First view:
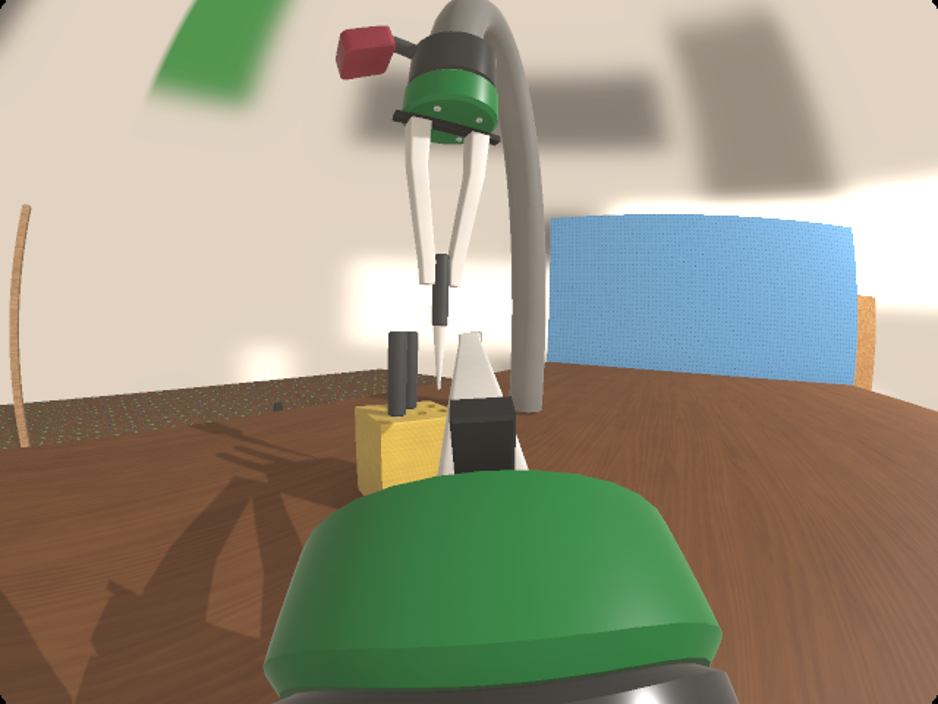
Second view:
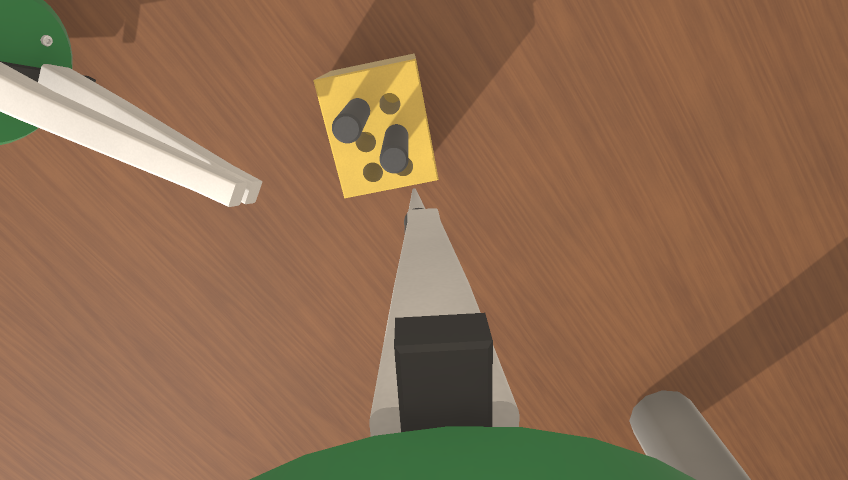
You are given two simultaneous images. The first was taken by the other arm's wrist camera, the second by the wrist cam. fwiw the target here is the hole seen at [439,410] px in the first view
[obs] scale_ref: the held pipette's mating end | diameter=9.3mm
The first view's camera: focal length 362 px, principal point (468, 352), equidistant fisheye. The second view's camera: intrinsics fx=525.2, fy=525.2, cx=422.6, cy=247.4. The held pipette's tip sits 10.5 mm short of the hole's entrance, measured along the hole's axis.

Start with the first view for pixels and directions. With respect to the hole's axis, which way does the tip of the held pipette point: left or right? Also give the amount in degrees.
1° right
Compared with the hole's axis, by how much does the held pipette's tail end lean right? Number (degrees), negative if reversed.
-1
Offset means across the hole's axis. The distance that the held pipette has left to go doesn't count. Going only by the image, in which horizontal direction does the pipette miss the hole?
Leftward
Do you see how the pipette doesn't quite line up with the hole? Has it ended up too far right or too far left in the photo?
It's ended up too far left.
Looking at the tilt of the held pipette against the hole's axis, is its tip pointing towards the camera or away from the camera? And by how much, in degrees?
1° towards
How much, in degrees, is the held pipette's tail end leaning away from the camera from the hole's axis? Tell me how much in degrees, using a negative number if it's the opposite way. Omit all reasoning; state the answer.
+1
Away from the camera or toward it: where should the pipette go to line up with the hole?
Toward it
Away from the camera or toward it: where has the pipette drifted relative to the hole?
Away from it
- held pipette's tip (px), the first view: (438, 389)
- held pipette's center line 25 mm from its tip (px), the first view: (439, 353)
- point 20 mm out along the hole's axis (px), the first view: (440, 380)
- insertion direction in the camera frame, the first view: [-0.04, 1.00, 0.07]
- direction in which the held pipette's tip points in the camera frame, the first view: [-0.02, 1.00, 0.04]
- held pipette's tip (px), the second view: (414, 190)
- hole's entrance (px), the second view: (372, 172)
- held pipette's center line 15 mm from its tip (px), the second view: (415, 199)
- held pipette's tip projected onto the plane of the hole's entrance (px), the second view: (414, 184)
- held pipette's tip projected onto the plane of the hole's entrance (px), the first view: (438, 403)
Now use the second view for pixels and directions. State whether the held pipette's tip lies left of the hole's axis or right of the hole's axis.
right
